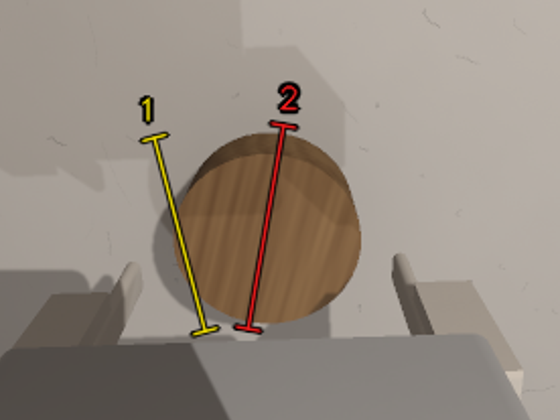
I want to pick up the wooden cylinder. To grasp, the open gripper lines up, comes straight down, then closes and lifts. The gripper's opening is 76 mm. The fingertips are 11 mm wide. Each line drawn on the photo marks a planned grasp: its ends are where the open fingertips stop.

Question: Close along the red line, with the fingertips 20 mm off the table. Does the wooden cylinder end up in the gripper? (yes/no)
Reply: yes
